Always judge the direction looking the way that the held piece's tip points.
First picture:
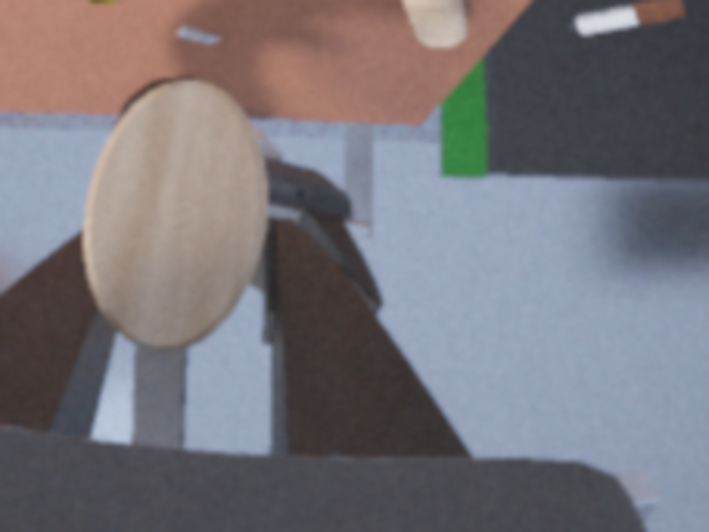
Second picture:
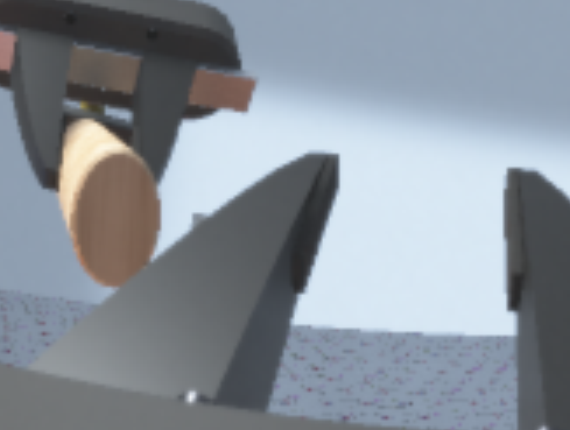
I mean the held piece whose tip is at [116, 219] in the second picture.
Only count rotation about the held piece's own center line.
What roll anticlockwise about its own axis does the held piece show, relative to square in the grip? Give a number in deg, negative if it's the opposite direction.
-4
